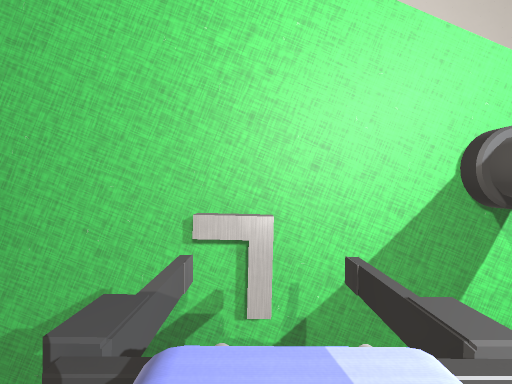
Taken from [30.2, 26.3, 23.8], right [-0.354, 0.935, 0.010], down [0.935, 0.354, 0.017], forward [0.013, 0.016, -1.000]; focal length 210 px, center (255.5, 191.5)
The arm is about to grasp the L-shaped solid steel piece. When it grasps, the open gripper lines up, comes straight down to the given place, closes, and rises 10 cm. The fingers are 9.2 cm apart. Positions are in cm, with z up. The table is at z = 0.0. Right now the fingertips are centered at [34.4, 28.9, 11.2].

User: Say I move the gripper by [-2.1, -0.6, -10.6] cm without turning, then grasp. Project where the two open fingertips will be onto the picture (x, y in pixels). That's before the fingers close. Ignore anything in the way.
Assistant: [222, 212] and [305, 213]

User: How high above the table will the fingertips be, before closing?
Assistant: 0.6 cm

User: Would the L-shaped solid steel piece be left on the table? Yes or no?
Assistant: Yes

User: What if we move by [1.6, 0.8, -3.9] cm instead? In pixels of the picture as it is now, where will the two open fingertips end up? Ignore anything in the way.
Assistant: [209, 271] and [325, 272]

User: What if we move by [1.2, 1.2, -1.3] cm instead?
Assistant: [209, 284] and [347, 285]
